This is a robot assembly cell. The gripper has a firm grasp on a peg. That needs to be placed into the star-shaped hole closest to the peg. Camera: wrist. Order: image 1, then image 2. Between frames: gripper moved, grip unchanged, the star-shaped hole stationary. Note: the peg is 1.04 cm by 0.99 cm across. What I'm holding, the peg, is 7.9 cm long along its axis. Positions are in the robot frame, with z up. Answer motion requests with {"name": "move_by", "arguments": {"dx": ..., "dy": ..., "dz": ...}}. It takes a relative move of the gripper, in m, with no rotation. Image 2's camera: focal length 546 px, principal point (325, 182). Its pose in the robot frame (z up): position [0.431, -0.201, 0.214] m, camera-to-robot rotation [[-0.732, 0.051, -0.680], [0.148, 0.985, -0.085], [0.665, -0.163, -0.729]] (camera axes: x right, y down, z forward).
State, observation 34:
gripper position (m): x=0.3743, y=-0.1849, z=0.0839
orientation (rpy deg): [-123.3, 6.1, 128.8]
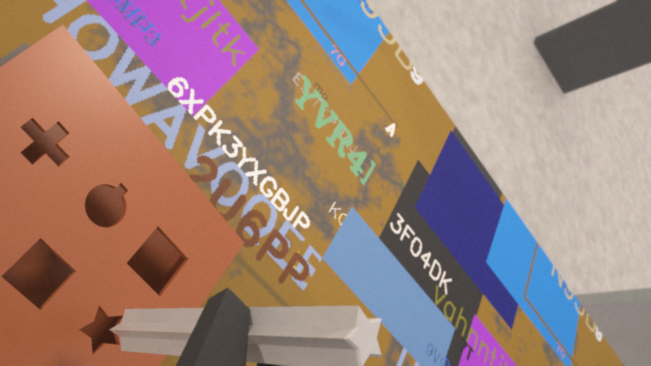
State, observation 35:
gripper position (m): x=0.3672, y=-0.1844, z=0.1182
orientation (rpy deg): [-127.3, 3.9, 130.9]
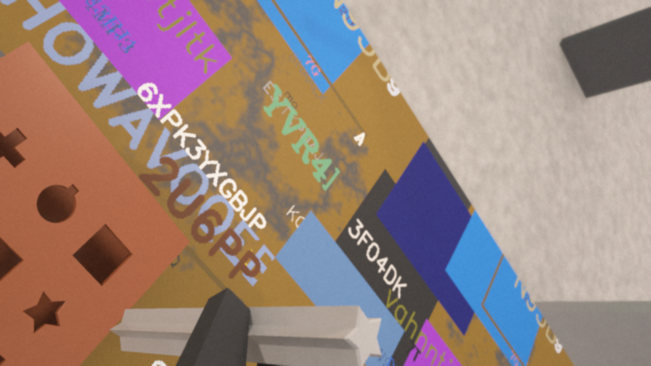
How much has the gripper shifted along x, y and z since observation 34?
x=-0.0071, y=0.0005, z=0.0343
